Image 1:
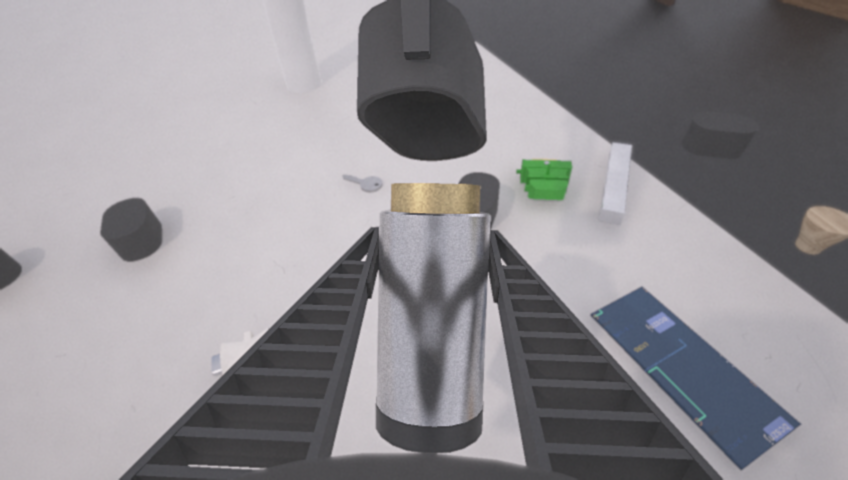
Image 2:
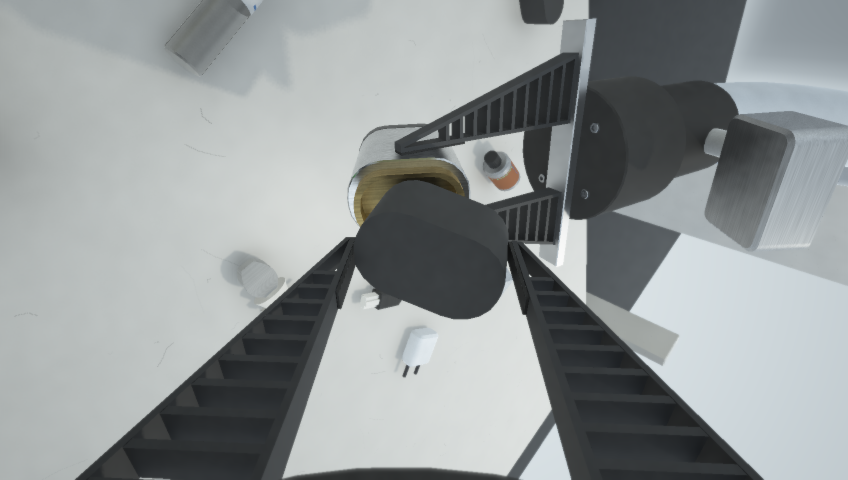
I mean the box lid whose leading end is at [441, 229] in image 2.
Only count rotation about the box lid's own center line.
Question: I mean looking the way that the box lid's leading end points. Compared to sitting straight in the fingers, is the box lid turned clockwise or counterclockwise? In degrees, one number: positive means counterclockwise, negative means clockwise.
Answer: -17
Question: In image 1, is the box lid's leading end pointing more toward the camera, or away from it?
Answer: Toward
